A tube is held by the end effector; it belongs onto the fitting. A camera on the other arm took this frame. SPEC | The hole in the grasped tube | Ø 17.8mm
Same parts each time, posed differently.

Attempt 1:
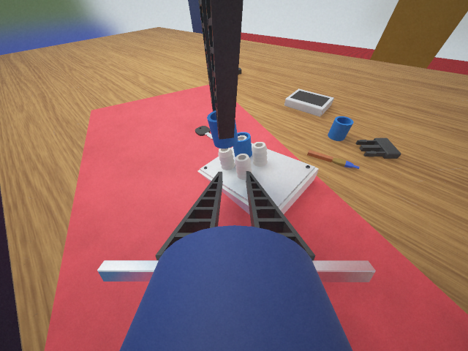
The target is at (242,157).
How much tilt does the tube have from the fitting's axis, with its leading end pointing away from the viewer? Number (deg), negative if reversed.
4
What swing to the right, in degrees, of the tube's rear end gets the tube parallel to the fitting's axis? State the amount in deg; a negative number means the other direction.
0

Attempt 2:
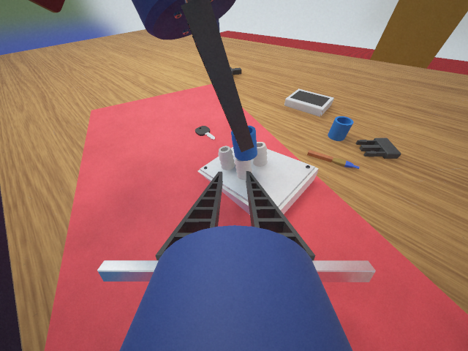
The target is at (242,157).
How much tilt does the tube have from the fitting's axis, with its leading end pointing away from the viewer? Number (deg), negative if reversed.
0
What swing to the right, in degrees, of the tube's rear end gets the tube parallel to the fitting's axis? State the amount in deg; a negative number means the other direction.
0

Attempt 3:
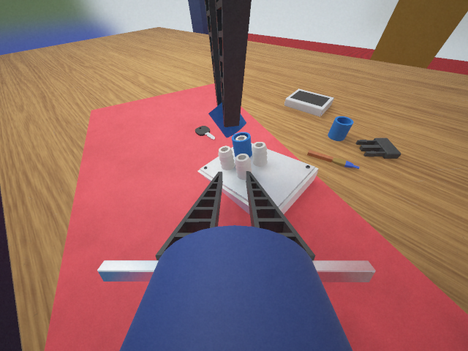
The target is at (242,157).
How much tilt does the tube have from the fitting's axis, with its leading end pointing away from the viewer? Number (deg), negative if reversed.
-17
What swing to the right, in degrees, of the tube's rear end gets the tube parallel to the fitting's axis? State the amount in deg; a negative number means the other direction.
27

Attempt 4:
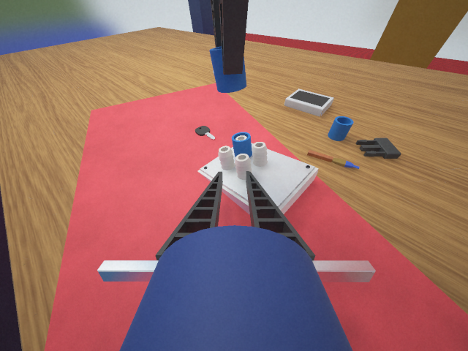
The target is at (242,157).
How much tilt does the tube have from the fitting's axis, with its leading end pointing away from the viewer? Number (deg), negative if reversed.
0
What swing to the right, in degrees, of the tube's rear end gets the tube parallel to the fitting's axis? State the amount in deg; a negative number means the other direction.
0

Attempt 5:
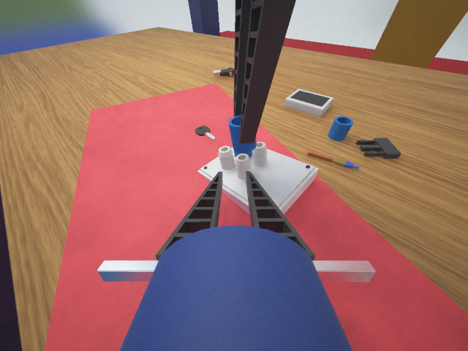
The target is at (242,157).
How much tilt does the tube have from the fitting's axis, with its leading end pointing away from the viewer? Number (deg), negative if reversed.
1
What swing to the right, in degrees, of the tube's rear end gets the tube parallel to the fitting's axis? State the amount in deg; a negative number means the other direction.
0

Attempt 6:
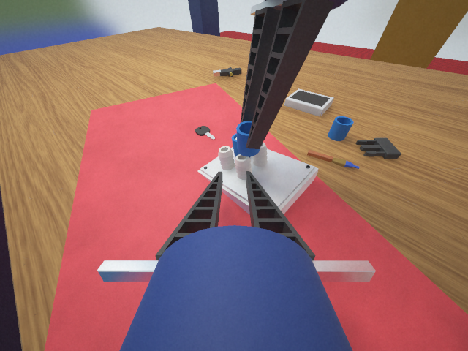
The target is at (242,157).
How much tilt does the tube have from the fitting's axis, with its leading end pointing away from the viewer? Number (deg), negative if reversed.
9
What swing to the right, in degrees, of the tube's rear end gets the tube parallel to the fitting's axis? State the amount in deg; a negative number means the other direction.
-5

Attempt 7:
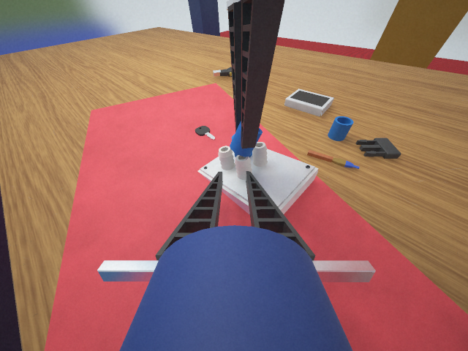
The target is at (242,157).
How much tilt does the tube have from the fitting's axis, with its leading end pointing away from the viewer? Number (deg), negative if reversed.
-3
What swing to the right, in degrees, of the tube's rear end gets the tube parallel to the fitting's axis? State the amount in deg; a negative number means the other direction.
-32

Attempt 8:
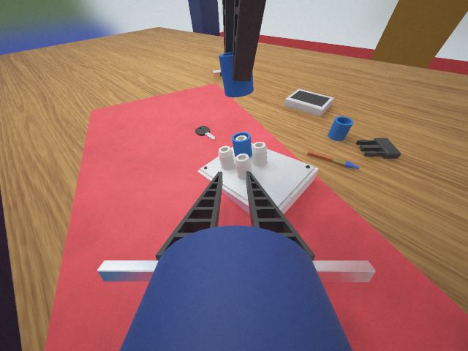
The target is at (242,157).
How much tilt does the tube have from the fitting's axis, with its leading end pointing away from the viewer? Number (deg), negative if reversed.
0
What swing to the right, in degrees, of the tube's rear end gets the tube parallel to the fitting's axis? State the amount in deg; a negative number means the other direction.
-1
